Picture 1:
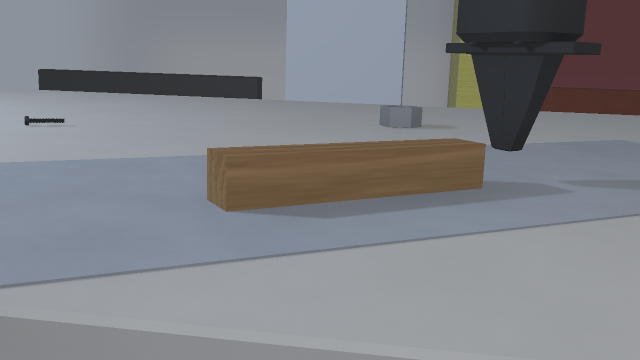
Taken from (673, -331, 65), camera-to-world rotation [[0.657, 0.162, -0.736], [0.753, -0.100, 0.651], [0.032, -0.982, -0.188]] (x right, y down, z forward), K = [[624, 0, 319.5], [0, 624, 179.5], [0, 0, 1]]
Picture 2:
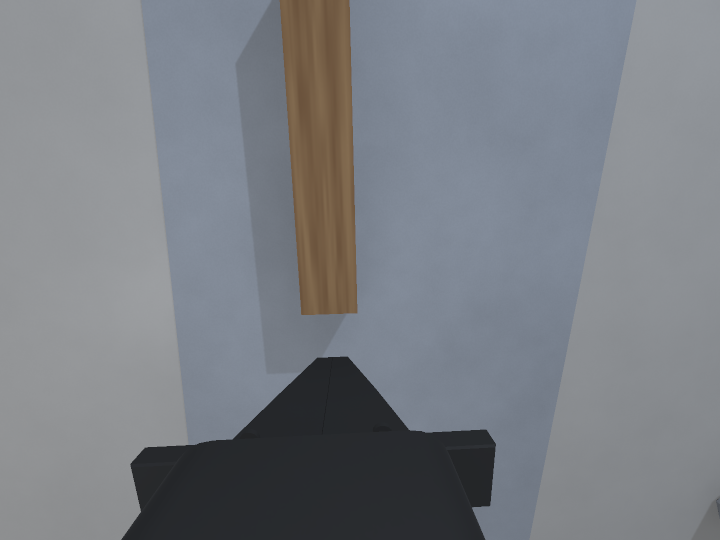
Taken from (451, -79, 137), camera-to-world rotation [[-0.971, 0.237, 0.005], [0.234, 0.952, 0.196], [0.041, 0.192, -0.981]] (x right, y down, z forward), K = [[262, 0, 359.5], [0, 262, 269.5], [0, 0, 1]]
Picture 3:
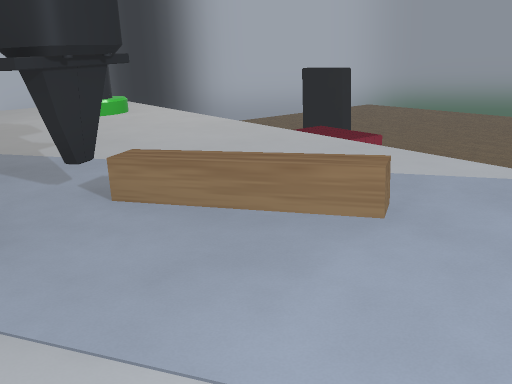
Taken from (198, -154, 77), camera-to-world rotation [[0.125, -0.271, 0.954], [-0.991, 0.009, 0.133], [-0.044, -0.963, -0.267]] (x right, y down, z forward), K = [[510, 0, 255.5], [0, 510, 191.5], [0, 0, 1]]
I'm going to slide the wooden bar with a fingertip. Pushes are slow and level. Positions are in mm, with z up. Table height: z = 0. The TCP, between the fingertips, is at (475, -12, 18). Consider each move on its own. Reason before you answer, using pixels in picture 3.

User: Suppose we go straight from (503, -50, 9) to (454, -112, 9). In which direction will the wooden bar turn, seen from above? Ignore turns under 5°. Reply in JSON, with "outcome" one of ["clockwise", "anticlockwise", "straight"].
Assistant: Center of mass: (242, 179)
Path: (157, 166) to (242, 186)
The line of the push goes through the center of mass.
The fingertip meets that side 64° from head-on, so it slides along it, and the force ends up right of the center of mass.
That turns it counterclockwise.
Answer: {"outcome": "anticlockwise"}

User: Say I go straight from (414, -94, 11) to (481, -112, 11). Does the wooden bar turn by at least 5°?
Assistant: Center of mass: (242, 179)
Path: (190, 203) to (249, 169)
Looking along the push, its line passes 7 mm left of the center of mass.
Pushing on the left turns it clockwise.
Answer: Yes.

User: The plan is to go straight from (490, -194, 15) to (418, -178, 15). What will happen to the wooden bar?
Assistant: Center of mass: (242, 179)
Path: (393, 156) to (378, 190)
Looking along the push, its line passes 72 mm left of the center of mass.
Pushing on the left turns it clockwise.
Answer: It slides, and turns clockwise by about 25° (seen from above).

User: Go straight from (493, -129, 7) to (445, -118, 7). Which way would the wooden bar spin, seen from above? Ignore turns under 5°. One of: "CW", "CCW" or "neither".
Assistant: Center of mass: (242, 179)
Path: (280, 171) to (252, 193)
Looking along the push, its line passes 8 mm left of the center of mass.
Pushing on the left turns it clockwise.
Answer: CW

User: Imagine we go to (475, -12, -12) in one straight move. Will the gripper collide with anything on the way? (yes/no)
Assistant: Path of the gripper's tip: (79, 162) to (86, 211)
Height above the table: 18 mm to -12 mm
After 19 mm, a finger hits the table at (82, 195).
Answer: yes

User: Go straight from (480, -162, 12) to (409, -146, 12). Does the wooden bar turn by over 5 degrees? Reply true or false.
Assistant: Center of mass: (242, 179)
Path: (337, 166) to (305, 203)
Looking along the push, its line passes 43 mm left of the center of mass.
Pushing on the left turns it clockwise.
Answer: true
